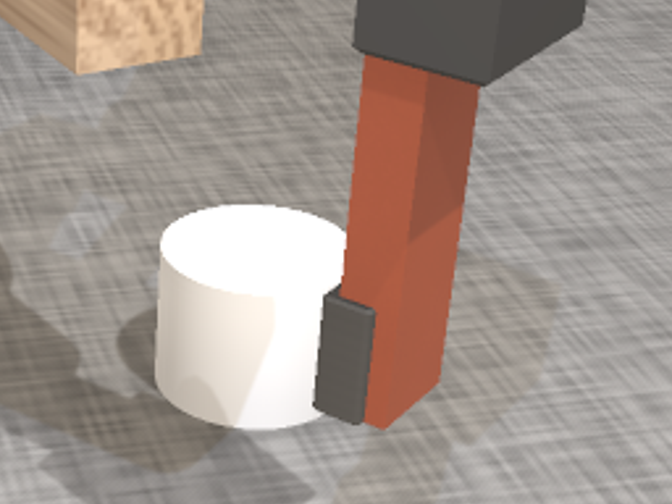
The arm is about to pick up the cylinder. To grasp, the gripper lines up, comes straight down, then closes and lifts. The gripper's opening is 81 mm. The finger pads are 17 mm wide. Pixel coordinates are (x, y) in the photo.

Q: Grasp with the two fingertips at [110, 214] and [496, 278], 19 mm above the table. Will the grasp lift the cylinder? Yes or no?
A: No
